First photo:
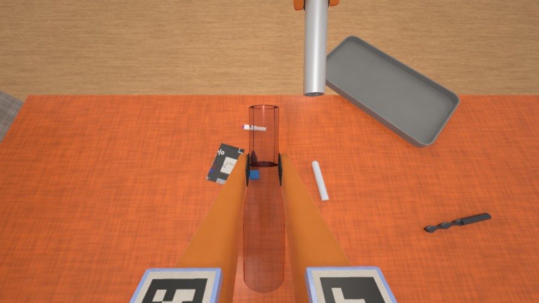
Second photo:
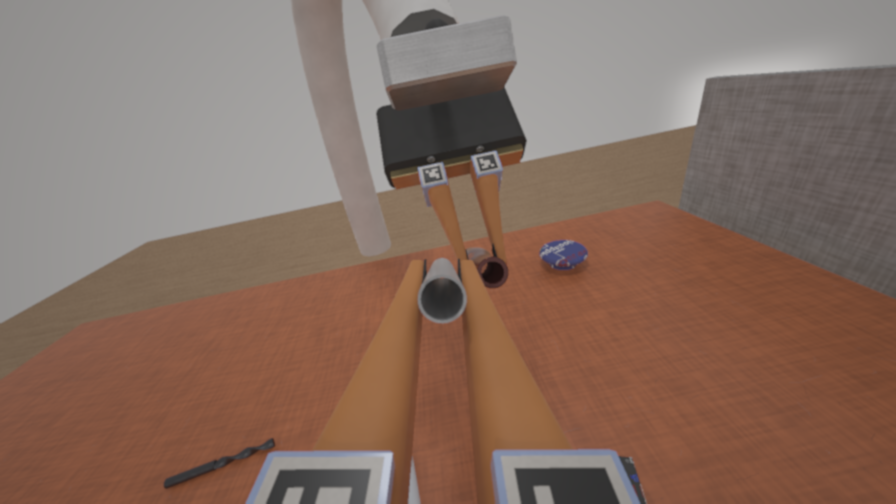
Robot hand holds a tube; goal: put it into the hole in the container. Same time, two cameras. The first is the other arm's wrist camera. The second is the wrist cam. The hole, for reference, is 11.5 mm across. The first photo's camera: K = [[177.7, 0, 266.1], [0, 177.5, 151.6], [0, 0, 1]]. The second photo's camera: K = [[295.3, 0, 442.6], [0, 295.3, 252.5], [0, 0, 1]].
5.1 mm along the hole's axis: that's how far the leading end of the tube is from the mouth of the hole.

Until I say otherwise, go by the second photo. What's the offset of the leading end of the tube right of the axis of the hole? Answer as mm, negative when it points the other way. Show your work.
Leading end at (442, 268), hole at (492, 272)
Gap along the axis ≈ 5.1 mm
Pushed straight in, it lands at (442, 268)
Its miss has a component of 50.7 px left
Scale that way ≈ 1.99 px/mm
Offset = 50.7 / 1.99 = 25.5 mm
Final answer: -25.5
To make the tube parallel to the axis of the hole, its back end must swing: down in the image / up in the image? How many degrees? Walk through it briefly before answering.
Leading end at (442, 268)
50 mm back along its center line: (442, 281)
If it were straight, that would be at (442, 281)
The difference has a component of 0.0 px down in the image
At about 3.17 px/mm, that's 0.0 / 3.17 = 0.0 mm
Its back end leans asin(0.0 / 50) = 0° that way
Final answer: 0°
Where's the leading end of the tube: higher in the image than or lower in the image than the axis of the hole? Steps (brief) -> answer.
Leading end at (442, 268), hole at (492, 272)
Gap along the axis ≈ 5.1 mm
Pushed straight in, it lands at (442, 268)
Its miss has a component of 4.7 px up in the image
Scale that way ≈ 1.99 px/mm
Offset = 4.7 / 1.99 = 2.4 mm
Final answer: higher
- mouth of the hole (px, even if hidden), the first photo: (264, 107)
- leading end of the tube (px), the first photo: (313, 94)
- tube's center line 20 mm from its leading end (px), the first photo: (315, 51)
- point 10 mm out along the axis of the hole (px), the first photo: (264, 87)
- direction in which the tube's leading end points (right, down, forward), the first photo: [0.00, 0.99, 0.10]
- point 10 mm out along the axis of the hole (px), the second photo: (496, 274)
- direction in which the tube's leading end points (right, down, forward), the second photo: [0.00, -0.03, 1.00]
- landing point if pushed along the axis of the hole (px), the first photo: (313, 105)
